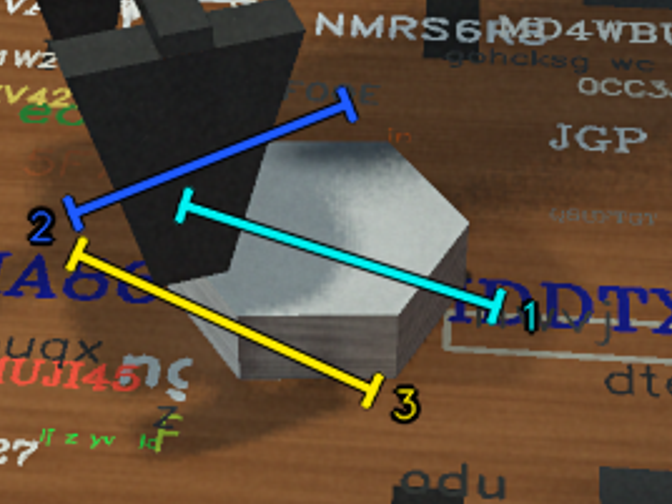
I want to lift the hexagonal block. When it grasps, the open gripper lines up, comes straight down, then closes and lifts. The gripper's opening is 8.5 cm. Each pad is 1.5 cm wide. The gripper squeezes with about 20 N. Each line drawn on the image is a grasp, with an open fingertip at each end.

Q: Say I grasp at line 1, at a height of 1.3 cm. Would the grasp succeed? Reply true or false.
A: true
